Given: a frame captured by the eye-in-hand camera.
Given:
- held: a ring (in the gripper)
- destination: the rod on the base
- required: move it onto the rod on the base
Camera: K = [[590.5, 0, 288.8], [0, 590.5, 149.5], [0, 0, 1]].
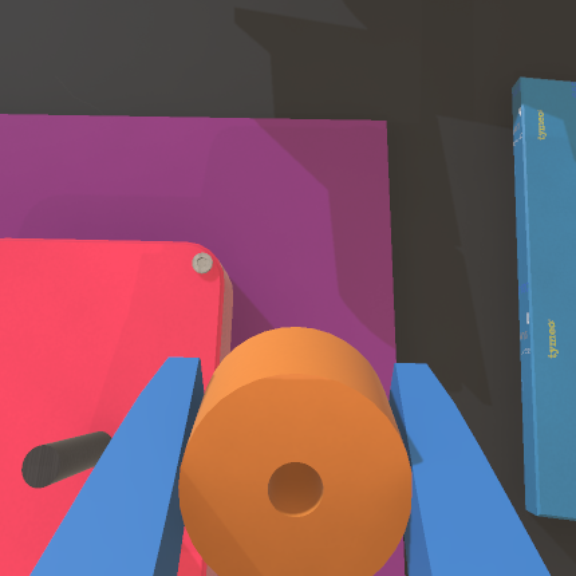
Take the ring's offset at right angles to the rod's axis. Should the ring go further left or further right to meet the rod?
left

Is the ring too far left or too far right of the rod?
right

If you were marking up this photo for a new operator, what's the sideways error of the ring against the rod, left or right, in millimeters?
Right, 43.0 mm

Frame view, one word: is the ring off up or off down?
up

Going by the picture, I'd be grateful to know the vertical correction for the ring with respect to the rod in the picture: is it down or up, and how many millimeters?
Down, 7.7 mm

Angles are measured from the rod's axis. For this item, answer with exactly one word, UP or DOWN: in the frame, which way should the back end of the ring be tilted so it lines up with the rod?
UP
